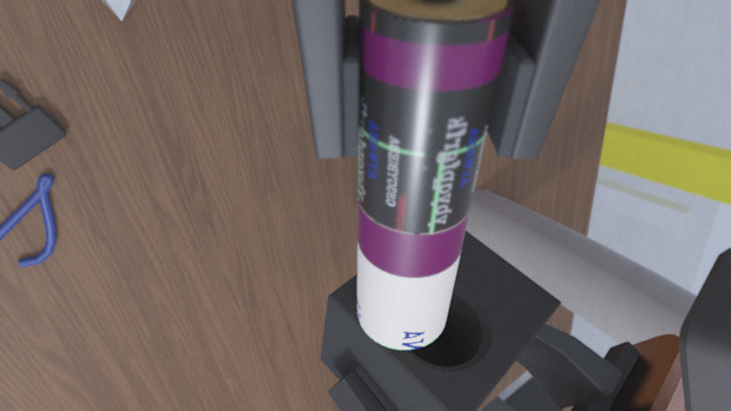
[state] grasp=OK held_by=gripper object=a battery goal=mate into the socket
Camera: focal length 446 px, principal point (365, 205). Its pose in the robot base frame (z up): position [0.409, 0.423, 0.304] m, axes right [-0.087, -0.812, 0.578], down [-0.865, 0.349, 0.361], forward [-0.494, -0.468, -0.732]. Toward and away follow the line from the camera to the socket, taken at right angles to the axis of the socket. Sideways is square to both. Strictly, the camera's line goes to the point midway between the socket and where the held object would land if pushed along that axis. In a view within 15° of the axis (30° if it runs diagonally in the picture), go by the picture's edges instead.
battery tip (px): (401, 311)
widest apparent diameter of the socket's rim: 90 px
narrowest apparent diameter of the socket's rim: 73 px
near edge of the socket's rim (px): (427, 357)
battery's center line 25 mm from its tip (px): (409, 235)
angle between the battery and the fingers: 0 degrees
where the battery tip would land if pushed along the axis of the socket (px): (395, 328)
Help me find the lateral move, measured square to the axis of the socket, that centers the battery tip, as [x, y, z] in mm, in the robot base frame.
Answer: [-1.7, -11.7, 4.5]
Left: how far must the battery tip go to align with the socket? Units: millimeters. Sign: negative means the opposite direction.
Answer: -9.9
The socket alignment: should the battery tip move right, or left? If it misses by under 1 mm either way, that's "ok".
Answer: right
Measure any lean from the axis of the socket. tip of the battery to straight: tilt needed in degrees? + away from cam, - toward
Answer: +4°
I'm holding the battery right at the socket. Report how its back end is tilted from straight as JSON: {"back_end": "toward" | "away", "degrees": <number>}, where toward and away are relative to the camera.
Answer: {"back_end": "away", "degrees": 4}
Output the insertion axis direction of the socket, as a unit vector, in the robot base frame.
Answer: [-0.93, 0.00, -0.36]
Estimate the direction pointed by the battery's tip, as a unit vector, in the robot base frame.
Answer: [-0.98, -0.02, -0.20]
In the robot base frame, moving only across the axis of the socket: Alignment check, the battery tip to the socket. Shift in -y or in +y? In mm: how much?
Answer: 11.7 mm -y
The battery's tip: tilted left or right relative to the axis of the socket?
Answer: right
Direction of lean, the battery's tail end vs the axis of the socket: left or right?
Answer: left
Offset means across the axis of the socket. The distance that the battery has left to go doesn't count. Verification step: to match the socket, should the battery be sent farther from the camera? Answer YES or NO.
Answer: YES
